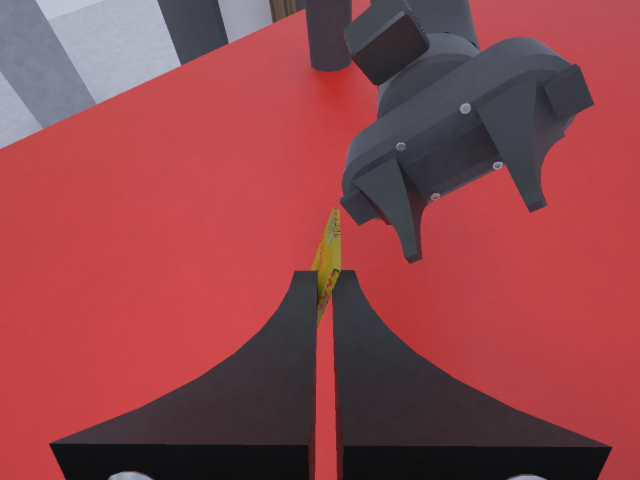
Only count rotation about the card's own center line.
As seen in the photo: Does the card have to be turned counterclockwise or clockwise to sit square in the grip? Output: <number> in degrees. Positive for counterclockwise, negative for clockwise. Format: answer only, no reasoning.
17.7
